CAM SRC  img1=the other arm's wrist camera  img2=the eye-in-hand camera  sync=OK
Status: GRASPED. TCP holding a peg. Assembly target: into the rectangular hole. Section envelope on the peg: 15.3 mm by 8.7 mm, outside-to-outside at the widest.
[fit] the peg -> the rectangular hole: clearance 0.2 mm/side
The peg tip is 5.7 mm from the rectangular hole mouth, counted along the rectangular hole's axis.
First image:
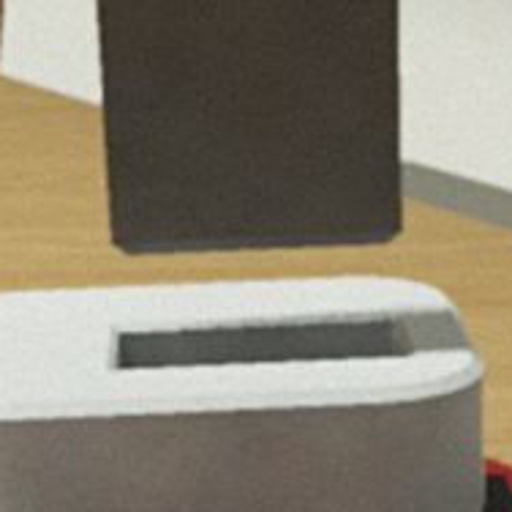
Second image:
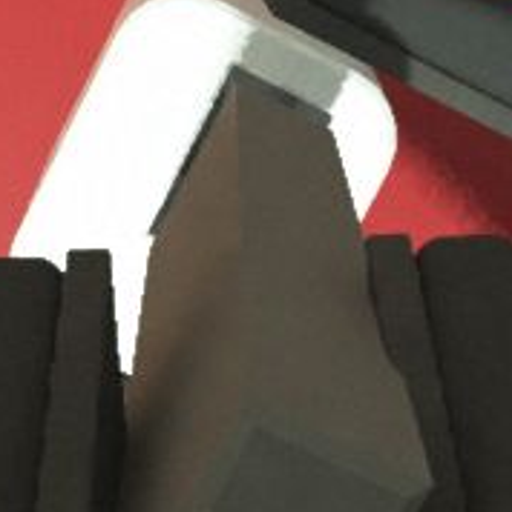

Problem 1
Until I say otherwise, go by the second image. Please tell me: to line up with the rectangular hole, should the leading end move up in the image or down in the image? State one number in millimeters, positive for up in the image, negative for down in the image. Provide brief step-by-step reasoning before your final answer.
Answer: Leading end at [240, 188], rectangular hole at [240, 175]
Gap along the axis ≈ 5.7 mm
Pushed straight in, it lands at [240, 175]
Its miss has a component of 0.1 px up in the image
Scale that way ≈ 12.02 px/mm
Offset = 0.1 / 12.02 = 0.0 mm
=> 0.0
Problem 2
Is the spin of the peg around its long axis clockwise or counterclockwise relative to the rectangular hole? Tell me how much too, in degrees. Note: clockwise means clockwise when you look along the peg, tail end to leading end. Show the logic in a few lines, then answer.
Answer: Across its leading end, its midline runs from [200, 168] to [280, 208]
Matched to the rectangular hole, that would run from [200, 168] to [280, 208]
So it's rolled about 0°
=> 0 degrees
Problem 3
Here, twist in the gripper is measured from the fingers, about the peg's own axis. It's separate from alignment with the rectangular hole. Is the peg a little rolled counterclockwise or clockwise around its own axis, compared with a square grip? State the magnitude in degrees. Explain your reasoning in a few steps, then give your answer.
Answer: Across its leading end, its midline runs from [200, 168] to [280, 208]
Square in the fingers, that would run from [196, 191] to [285, 186]
So it's rolled about 30° clockwise
=> clockwise, 30 degrees
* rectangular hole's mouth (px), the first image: [258, 339]
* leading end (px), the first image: [254, 235]
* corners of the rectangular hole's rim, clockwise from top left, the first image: [117, 324], [392, 312], [408, 355], [113, 369]
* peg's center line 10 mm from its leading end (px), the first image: [247, 44]
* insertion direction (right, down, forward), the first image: [0.03, 0.92, 0.40]
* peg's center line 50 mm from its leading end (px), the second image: [247, 353]
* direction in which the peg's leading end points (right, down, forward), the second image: [-0.07, -0.30, 0.95]
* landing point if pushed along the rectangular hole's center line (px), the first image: [258, 339]
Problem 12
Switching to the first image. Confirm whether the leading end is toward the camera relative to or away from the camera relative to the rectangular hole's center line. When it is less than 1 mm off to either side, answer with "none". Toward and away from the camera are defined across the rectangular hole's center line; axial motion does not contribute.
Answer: none
